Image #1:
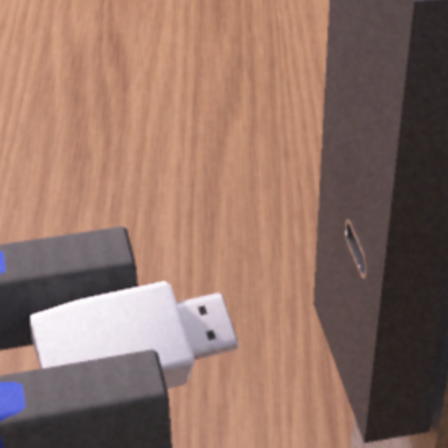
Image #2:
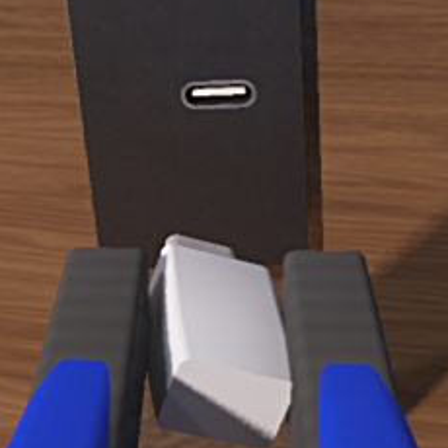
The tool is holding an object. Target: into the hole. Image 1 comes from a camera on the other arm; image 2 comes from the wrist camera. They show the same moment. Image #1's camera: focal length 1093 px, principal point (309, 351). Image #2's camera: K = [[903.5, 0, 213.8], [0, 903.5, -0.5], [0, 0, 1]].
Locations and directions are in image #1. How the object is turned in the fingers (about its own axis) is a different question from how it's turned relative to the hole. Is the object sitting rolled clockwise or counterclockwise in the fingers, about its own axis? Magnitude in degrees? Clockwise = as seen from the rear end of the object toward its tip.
19° clockwise
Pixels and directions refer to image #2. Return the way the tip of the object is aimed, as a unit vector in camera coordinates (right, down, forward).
[-0.11, -0.29, 0.95]
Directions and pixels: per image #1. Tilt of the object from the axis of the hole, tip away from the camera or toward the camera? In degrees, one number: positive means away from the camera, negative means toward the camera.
8
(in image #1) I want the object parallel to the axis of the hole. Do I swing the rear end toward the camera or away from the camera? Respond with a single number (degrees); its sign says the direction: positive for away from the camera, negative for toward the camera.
8
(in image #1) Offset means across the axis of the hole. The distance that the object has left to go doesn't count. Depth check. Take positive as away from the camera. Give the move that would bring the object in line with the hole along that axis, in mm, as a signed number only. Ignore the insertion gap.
-10
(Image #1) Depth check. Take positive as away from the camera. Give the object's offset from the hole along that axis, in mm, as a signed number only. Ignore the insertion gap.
+10
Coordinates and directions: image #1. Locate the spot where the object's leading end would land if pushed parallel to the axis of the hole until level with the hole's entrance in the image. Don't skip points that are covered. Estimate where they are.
(345, 304)
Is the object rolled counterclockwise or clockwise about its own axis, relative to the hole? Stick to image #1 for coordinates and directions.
Clockwise
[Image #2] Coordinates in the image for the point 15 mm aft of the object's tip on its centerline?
(213, 333)
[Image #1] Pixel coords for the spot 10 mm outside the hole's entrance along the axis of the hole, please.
(279, 258)
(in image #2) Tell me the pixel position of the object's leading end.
(199, 249)
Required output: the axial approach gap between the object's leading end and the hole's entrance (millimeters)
16
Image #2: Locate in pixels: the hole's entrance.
(218, 94)
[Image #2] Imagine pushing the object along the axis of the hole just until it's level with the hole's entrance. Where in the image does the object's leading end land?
(206, 176)
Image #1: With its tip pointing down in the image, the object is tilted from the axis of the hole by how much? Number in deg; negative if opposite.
-4
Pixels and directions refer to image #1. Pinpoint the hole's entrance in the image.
(355, 248)
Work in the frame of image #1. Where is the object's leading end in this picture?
(229, 321)
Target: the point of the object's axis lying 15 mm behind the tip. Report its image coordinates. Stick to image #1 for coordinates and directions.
(119, 346)
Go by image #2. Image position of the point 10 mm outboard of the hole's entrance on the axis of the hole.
(215, 132)
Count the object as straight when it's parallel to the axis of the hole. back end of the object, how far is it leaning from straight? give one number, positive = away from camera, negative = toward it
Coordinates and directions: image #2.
-3°
